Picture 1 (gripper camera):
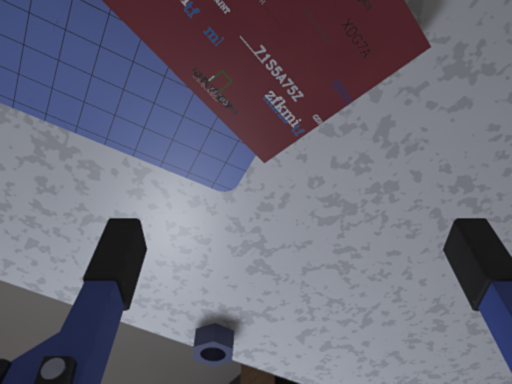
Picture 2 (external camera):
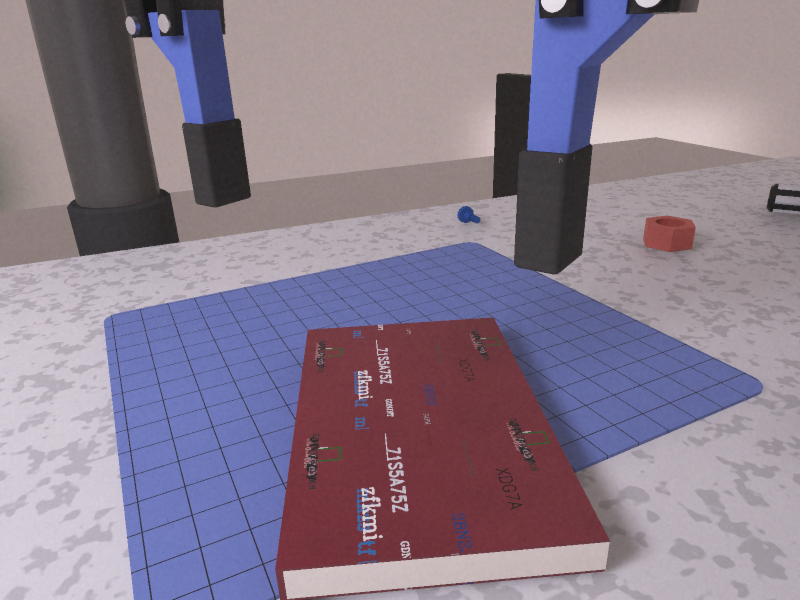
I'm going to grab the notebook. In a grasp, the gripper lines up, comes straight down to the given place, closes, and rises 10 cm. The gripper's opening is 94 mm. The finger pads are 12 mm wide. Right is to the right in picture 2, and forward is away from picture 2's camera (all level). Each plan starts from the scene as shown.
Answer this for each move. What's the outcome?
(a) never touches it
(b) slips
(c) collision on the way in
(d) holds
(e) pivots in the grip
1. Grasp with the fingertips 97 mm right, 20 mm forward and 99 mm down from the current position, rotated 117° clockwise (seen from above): c
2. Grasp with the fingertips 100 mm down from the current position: b
